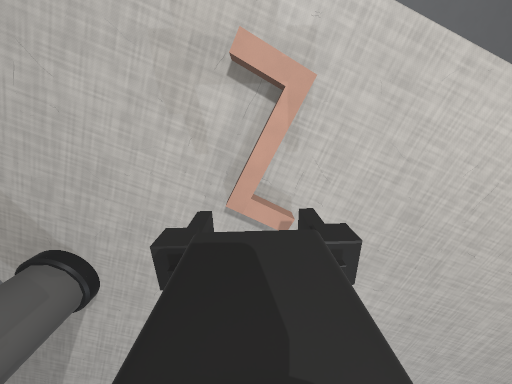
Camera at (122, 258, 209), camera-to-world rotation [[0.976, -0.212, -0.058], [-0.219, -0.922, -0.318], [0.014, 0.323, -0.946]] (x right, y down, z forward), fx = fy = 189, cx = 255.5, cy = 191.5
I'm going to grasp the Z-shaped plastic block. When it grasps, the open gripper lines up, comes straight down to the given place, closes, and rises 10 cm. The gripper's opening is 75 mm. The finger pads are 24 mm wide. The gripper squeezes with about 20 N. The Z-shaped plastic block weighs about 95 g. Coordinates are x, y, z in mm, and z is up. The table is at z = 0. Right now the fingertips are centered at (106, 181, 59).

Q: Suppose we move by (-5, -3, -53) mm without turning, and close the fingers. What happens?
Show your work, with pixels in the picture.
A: Open fingertips: (218, 204) and (283, 202)
Their height above the table: 7 mm
Way in: a finger hits the Z-shaped plastic block at (285, 214).
Answer: A finger hits the Z-shaped plastic block on the way in.

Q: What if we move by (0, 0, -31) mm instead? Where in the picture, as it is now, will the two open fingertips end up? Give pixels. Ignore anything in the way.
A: (219, 208) and (291, 206)

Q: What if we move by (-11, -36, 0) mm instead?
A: (212, 258) and (291, 256)
